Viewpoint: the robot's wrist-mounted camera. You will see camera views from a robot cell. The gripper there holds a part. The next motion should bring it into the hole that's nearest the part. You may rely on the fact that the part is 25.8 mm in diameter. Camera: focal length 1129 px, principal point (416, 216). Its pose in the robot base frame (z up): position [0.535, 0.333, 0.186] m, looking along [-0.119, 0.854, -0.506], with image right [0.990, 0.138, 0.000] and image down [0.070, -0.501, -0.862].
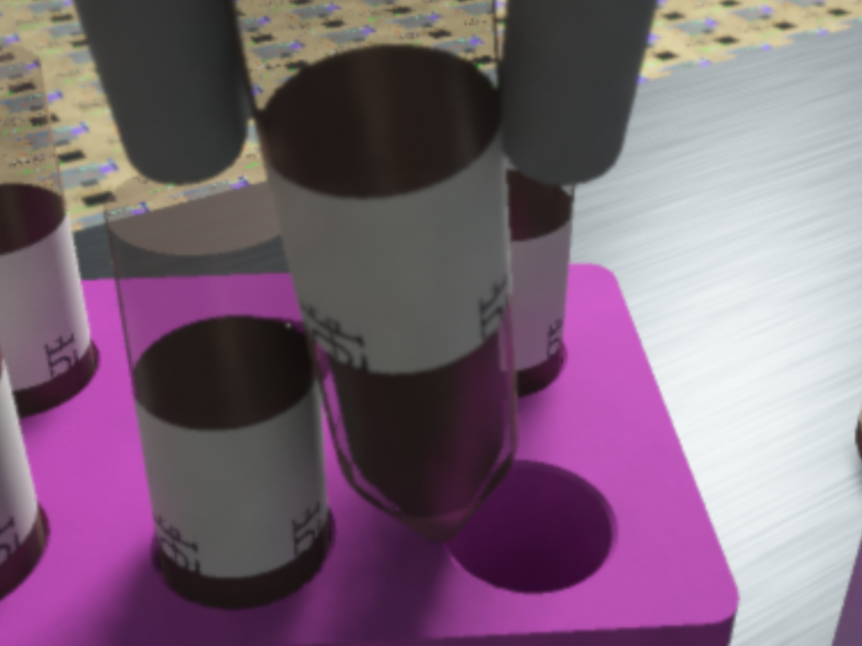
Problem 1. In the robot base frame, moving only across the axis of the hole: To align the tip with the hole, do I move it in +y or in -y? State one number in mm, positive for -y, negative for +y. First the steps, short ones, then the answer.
Move right ≈ 13.5 mm, along [1.00, 0.06, 0.00]
Move away from the camera ≈ 2.4 mm, along [-0.06, 1.00, 0.00]
y: 13.5 × 0.06 + 2.4 × 1.0 = 3.2 mm
Answer: -3.2

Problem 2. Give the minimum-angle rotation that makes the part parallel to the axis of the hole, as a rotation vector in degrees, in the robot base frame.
[-14, 4, 0]

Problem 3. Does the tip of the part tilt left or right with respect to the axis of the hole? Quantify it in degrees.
right, 4°

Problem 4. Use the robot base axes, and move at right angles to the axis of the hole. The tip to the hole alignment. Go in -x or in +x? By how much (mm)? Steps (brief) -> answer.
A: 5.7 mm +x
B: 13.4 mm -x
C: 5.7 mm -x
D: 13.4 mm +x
Move right ≈ 13.5 mm, along [1.00, 0.06, 0.00]
Move away from the camera ≈ 2.4 mm, along [-0.06, 1.00, 0.00]
x: 13.5 × 1.0 + 2.4 × -0.06 = 13.4 mm
Answer: D

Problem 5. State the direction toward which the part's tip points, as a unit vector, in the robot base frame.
[0.06, 0.24, -0.97]

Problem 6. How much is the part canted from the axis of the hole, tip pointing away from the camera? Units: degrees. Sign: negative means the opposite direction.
14

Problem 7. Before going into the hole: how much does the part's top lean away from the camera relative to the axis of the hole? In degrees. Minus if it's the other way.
-14

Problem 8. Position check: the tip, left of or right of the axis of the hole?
left

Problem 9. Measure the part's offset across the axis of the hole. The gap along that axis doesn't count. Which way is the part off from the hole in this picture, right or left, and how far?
Left, 13.5 mm

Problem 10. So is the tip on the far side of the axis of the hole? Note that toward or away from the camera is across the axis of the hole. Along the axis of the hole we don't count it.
no

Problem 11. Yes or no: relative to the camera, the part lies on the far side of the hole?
No
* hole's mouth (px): (526, 522)
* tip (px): (439, 524)
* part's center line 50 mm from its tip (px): (407, 308)
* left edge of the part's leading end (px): (418, 523)
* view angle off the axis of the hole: 45°
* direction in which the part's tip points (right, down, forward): [0.09, 0.72, 0.69]
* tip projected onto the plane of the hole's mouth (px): (439, 528)
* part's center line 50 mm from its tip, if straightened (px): (443, 248)
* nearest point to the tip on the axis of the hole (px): (527, 518)
